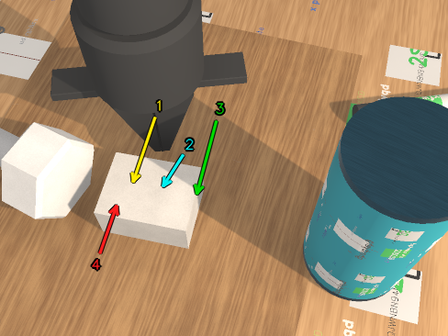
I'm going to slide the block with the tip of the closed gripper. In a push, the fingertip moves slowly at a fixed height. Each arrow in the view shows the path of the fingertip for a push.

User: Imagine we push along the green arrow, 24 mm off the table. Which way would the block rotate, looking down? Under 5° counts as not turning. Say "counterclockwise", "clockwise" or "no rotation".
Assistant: clockwise
